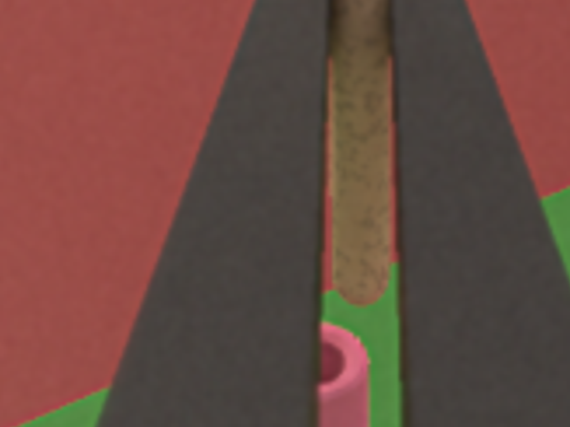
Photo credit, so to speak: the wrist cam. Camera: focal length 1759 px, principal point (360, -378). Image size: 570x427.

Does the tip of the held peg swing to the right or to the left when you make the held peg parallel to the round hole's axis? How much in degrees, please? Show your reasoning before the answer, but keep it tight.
Tip at (360, 298)
20 mm back along its center line: (360, 88)
If it were straight, that would be at (361, 87)
The difference has a component of 0.8 px to the left
At about 12.72 px/mm, that's 0.8 / 12.72 = 0.1 mm
Its rear end leans asin(0.1 / 20) = 0° that way
Answer: 0°

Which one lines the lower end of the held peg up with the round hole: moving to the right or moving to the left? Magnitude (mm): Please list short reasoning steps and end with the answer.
Tip at (360, 298), round hole at (313, 357)
Gap along the axis ≈ 4.5 mm
Pushed straight in, it lands at (360, 343)
Its miss has a component of 47.2 px to the right
Scale that way ≈ 12.11 px/mm
Offset = 47.2 / 12.11 = 3.9 mm
Answer: left, 3.9 mm

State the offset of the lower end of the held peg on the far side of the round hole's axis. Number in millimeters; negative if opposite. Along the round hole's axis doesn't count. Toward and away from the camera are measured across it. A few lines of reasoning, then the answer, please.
Tip at (360, 298), round hole at (313, 357)
Gap along the axis ≈ 4.5 mm
Pushed straight in, it lands at (360, 343)
Its miss has a component of 13.3 px further from the camera
Scale that way ≈ 8.55 px/mm
Offset = 13.3 / 8.55 = 1.6 mm
Answer: 1.6

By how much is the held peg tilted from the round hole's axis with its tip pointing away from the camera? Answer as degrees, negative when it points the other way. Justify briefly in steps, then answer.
If it were straight, the held peg would be seen about 51° from end-on
It's seen about 50° from end-on
Its rear end leans 51 - 50 = 1° nearer to the camera, so its tip points further from the camera
Answer: 1
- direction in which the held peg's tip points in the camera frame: [0.00, 0.95, 0.32]
